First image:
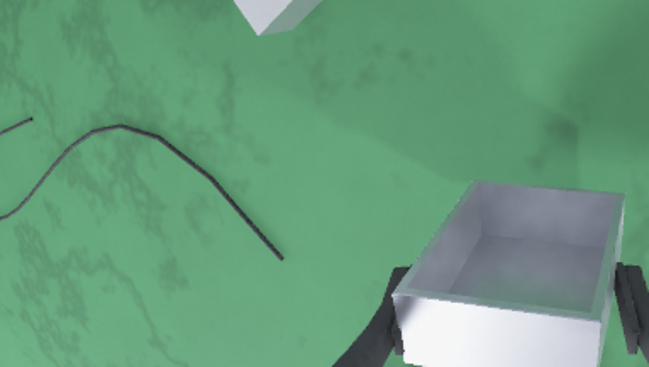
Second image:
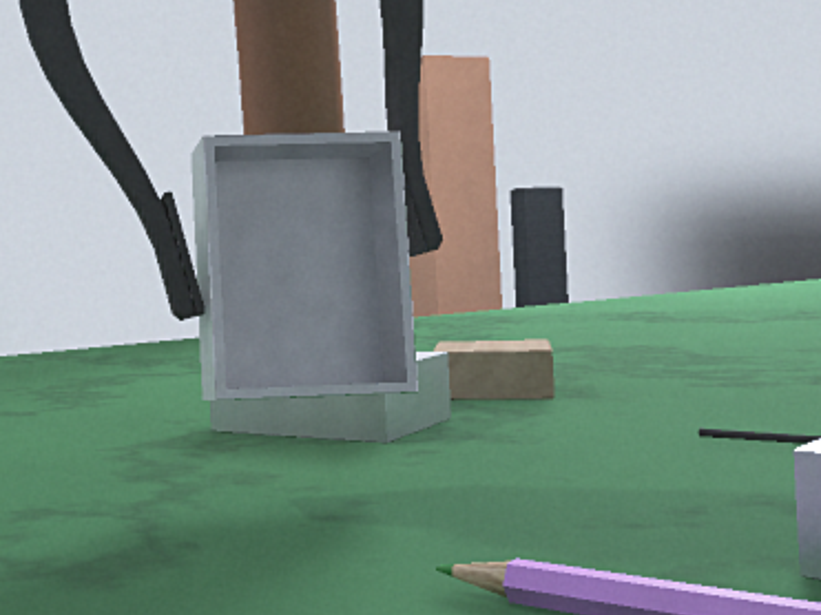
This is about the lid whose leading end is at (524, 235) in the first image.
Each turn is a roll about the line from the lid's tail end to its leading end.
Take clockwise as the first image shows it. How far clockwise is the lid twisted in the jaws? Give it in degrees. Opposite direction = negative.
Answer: 13
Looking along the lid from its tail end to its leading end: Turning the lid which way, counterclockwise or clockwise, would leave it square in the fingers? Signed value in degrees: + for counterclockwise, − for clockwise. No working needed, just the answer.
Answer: -13
